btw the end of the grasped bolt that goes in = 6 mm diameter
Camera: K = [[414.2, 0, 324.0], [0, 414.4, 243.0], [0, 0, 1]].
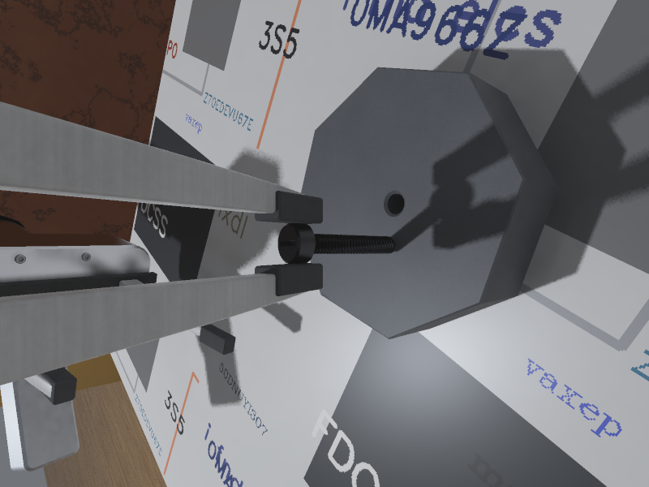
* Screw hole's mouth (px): (394, 203)
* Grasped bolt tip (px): (389, 245)
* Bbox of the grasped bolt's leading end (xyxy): [383, 236, 396, 253]
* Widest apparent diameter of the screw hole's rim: 21 px
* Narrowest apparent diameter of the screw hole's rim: 17 px
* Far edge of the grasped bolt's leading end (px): (383, 244)
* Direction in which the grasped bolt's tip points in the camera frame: [0.79, 0.01, 0.61]
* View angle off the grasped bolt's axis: 43.3°
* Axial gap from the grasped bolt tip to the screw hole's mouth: 2 mm
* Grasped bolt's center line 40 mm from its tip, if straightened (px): (299, 245)
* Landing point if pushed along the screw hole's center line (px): (392, 245)
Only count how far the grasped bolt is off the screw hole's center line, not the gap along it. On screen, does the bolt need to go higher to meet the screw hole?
Yes
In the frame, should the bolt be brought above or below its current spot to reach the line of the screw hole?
Above
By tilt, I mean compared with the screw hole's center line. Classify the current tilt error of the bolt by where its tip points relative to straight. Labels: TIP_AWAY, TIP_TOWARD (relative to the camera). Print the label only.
TIP_TOWARD
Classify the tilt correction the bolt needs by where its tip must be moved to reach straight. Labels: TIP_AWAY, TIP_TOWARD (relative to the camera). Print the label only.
TIP_AWAY
